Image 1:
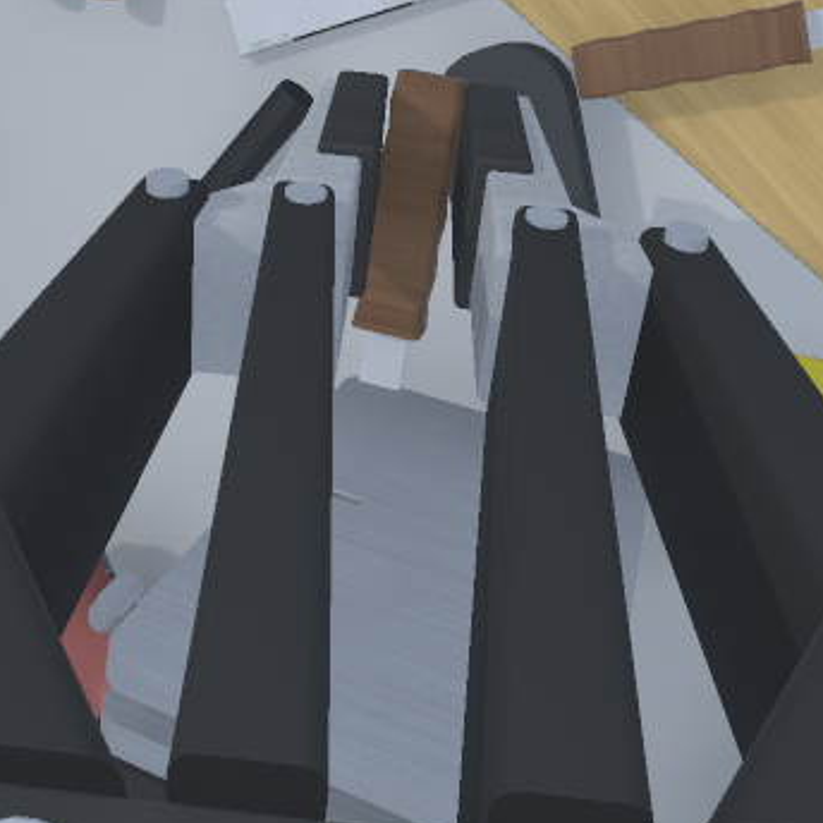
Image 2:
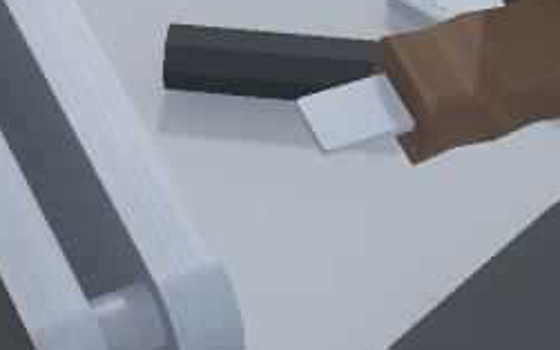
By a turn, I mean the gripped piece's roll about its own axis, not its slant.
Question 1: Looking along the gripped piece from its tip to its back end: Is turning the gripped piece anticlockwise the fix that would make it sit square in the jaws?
No
